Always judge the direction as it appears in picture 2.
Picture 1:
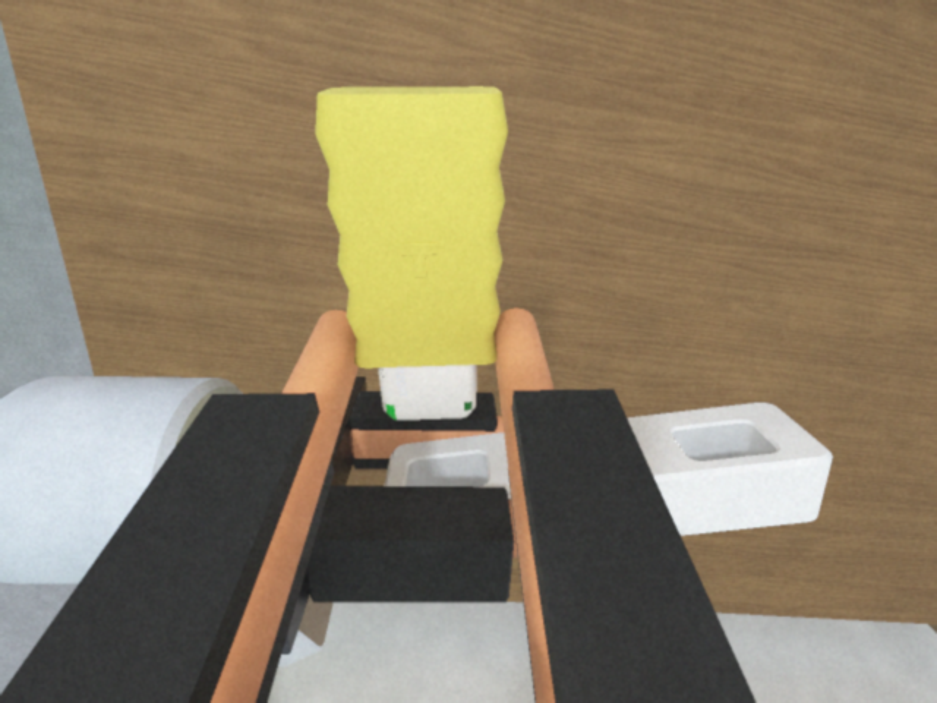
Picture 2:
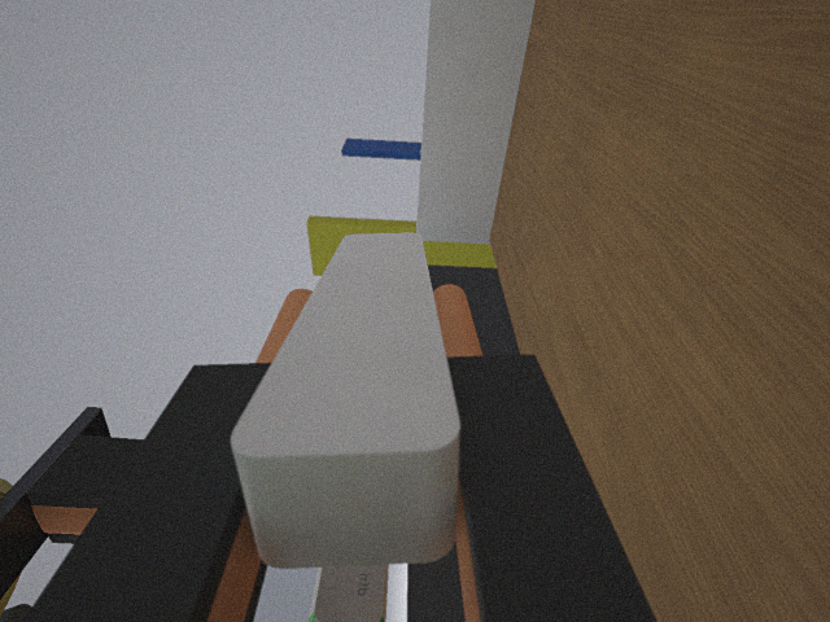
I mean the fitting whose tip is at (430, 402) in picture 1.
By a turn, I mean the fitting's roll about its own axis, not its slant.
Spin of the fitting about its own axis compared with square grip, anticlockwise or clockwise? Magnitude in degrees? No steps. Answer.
2 degrees clockwise
